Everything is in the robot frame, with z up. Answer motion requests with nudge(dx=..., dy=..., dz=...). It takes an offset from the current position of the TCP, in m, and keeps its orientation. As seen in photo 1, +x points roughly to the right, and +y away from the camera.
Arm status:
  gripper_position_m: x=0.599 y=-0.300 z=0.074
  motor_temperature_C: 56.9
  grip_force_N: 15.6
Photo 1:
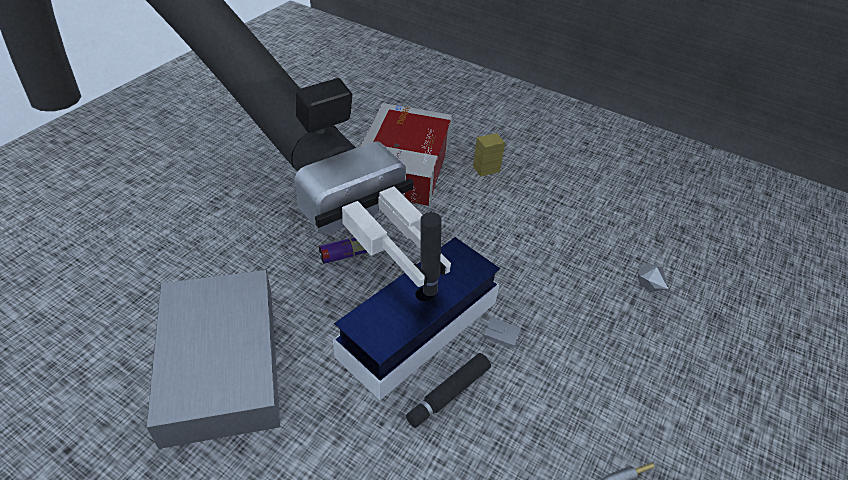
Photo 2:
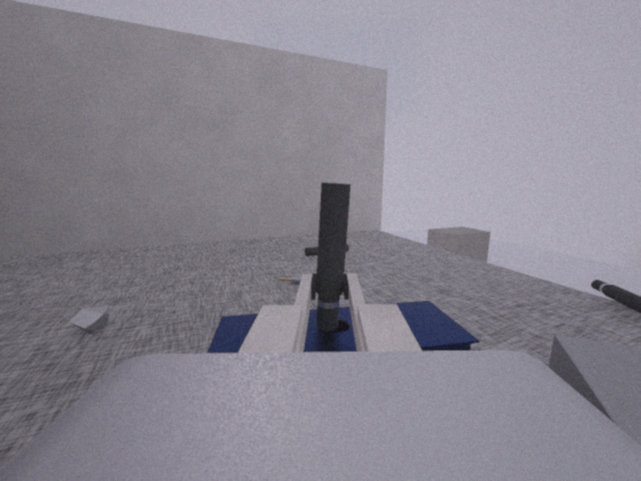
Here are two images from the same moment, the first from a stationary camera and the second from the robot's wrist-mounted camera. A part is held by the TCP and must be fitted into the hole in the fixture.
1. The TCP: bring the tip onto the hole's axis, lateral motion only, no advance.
nudge(dx=-0.004, dy=-0.005, dz=0.000)

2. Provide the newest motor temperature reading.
56.9 C
